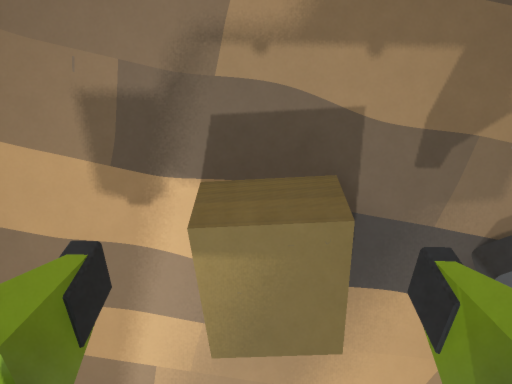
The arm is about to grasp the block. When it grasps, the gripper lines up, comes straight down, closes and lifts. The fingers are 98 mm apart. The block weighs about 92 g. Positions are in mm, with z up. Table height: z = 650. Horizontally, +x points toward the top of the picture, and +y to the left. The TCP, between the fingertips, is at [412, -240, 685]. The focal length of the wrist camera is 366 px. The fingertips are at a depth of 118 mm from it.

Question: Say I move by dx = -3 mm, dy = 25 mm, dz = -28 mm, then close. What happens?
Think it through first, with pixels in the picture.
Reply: Open fingertips: [72, 223] and [321, 227]
Their height above the table: 6 mm
Way in: a finger hits the block at [352, 247].
Answer: A finger hits the block on the way in.
